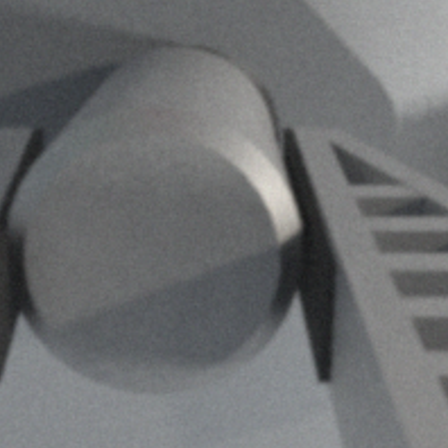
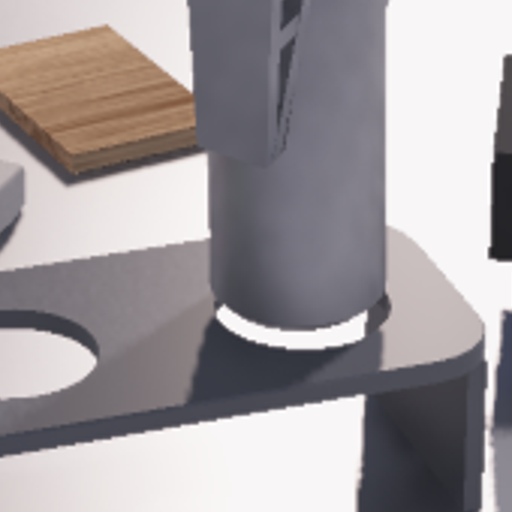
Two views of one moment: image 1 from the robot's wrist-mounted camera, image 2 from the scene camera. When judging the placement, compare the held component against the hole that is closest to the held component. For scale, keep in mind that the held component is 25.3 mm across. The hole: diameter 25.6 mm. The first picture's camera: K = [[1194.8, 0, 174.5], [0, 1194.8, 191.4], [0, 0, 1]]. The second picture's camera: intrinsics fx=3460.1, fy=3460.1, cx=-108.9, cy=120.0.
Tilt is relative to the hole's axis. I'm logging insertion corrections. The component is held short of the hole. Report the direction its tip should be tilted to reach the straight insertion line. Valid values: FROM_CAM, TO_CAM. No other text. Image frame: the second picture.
TO_CAM

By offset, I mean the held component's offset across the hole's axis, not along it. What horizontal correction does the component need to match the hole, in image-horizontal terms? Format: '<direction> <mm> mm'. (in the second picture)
right 0.7 mm

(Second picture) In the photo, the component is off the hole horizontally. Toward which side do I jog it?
The right side

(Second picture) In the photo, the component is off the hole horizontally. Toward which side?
The left side

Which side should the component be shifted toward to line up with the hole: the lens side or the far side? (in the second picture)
the far side

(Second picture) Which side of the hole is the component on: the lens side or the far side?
the lens side

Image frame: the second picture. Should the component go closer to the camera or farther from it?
Farther
